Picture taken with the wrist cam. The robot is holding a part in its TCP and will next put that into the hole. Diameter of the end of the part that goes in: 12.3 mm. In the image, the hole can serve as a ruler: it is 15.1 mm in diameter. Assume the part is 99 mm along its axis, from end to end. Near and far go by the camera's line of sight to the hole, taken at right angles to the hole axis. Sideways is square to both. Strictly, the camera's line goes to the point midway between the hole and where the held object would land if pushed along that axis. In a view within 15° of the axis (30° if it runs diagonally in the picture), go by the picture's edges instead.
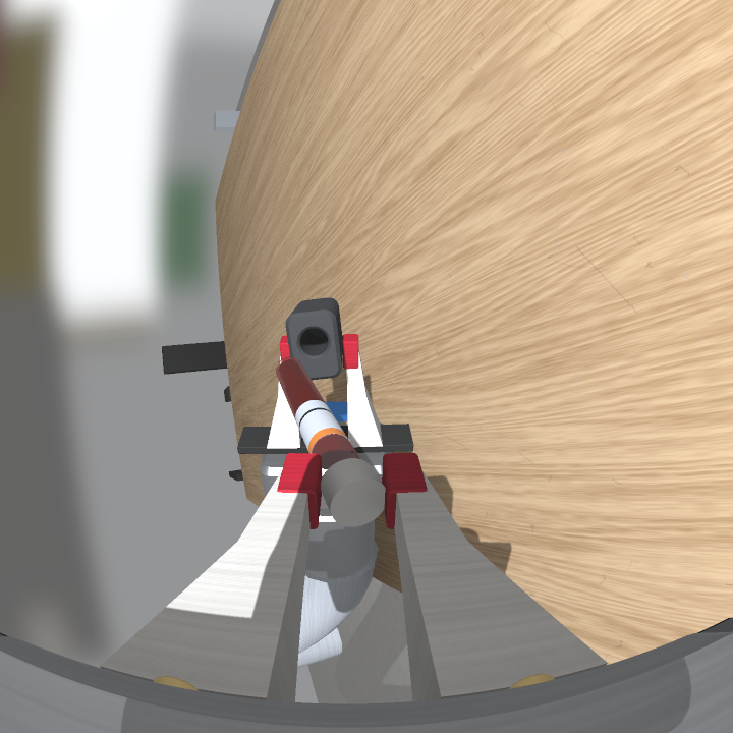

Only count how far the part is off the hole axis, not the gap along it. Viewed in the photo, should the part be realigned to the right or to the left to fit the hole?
Right
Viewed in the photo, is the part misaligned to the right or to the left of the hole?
Left
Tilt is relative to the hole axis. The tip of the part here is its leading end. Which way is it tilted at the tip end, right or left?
left
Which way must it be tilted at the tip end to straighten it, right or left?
right
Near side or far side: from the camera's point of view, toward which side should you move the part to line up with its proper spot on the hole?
Near side
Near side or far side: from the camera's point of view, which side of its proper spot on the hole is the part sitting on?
Far side
